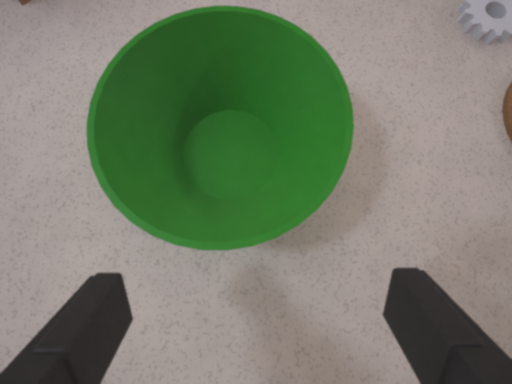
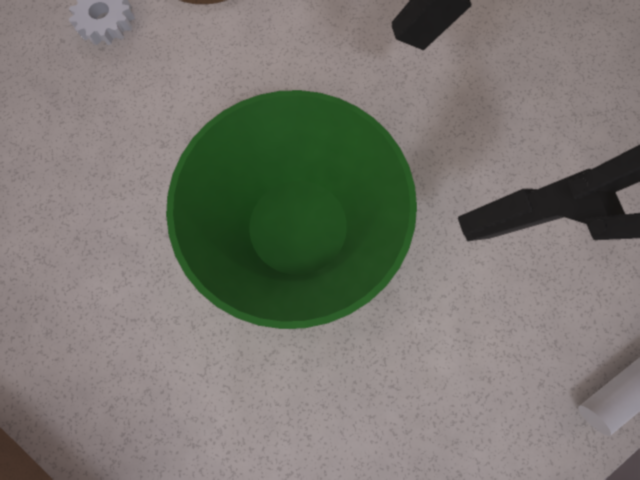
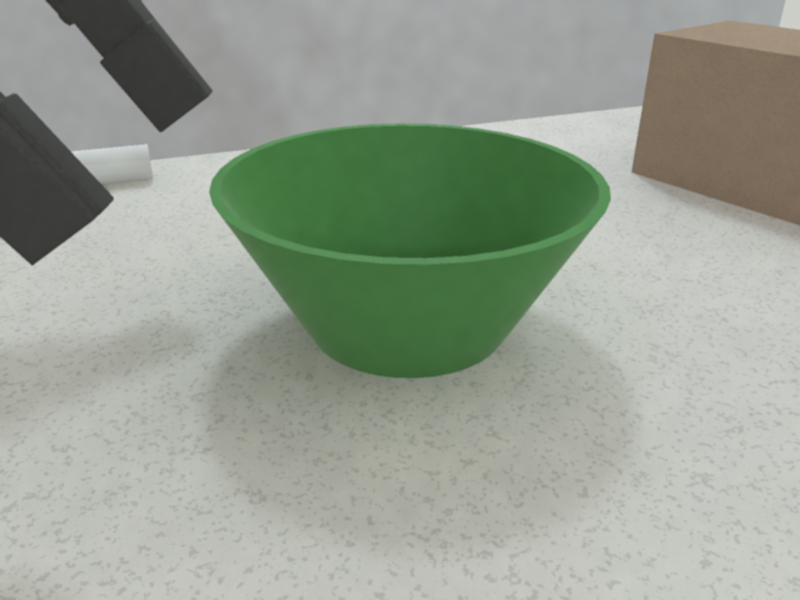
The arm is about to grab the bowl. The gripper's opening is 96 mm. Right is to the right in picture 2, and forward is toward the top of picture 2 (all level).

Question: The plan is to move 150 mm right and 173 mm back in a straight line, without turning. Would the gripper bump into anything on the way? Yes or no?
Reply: No
